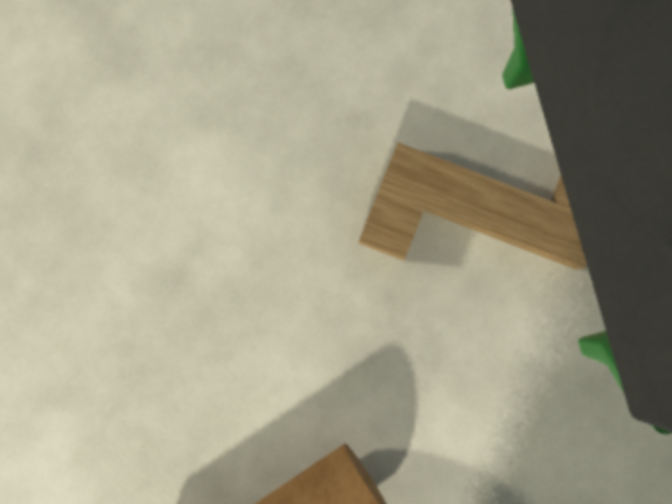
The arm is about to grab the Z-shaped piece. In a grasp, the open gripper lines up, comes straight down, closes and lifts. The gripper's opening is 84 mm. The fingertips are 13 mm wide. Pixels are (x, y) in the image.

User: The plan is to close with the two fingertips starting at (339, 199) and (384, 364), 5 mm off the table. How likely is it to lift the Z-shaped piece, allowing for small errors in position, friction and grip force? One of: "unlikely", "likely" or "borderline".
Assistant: unlikely
